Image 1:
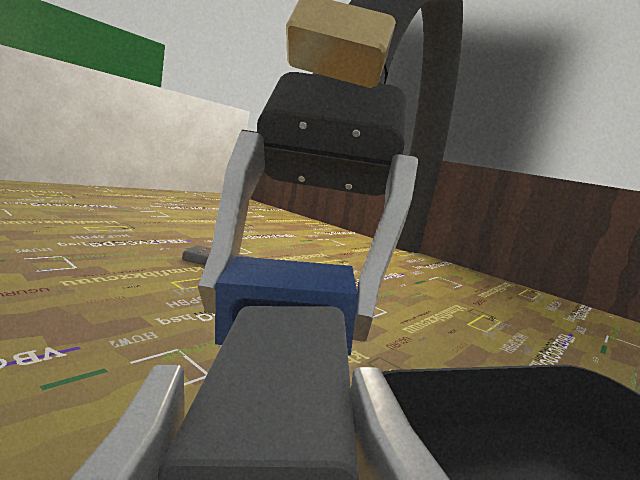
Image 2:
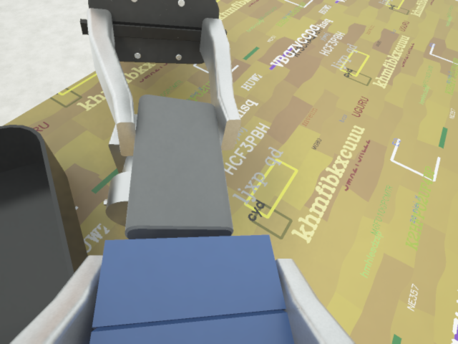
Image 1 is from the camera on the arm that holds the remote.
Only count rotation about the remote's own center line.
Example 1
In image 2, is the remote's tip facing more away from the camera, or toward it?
Toward
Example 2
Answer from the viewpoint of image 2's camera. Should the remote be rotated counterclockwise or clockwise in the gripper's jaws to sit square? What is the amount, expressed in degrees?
Counterclockwise, 5°
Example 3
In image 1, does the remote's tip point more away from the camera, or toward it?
Away
